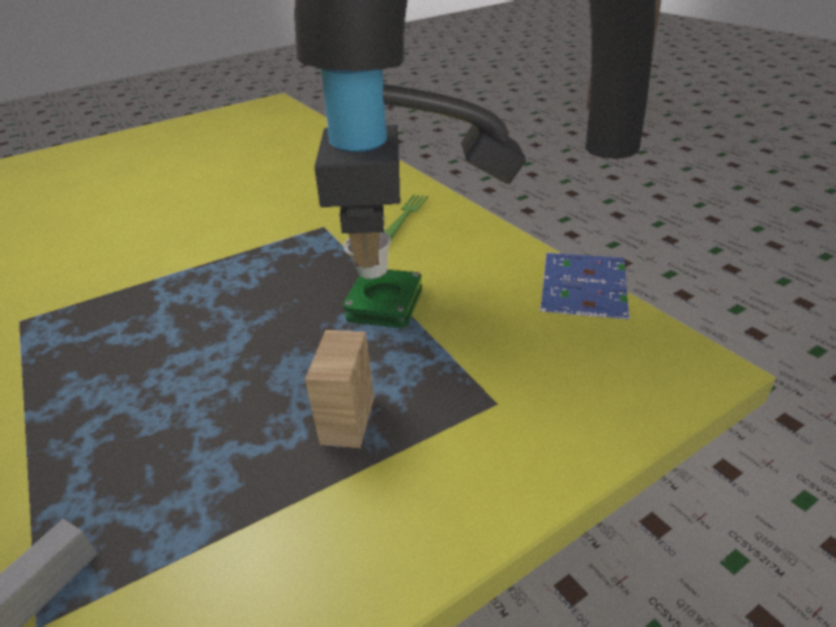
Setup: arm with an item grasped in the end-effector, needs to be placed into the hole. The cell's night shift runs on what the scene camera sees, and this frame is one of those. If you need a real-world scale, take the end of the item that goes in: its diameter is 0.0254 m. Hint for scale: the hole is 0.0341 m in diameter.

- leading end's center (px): (373, 269)
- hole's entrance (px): (382, 289)
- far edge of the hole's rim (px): (381, 278)
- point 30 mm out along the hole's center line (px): (379, 260)
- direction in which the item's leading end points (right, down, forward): [0.14, 0.78, 0.61]
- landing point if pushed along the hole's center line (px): (375, 289)

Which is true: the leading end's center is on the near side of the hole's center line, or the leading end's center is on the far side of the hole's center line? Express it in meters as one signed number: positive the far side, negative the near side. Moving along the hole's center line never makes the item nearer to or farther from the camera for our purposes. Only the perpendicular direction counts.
+0.0011

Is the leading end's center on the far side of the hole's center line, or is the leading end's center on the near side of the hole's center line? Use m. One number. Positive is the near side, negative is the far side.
-0.0011

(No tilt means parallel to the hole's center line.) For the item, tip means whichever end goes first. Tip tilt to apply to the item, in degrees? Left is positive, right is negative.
+5°

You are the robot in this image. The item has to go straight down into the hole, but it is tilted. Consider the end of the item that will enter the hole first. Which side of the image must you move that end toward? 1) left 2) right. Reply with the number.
1
